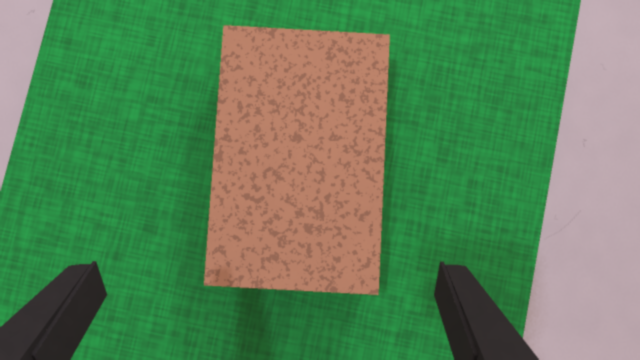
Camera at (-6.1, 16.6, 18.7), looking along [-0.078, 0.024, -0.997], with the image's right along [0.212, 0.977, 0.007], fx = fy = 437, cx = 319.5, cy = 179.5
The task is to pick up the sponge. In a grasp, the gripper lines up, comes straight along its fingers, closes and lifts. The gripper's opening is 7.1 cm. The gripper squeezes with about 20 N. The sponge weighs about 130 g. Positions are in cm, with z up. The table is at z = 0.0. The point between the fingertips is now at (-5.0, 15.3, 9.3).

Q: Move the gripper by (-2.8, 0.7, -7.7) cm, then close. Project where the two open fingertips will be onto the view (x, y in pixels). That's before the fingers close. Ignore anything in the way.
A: (205, 176) and (385, 177)

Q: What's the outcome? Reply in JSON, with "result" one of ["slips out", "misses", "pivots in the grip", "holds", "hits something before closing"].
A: {"result": "holds"}
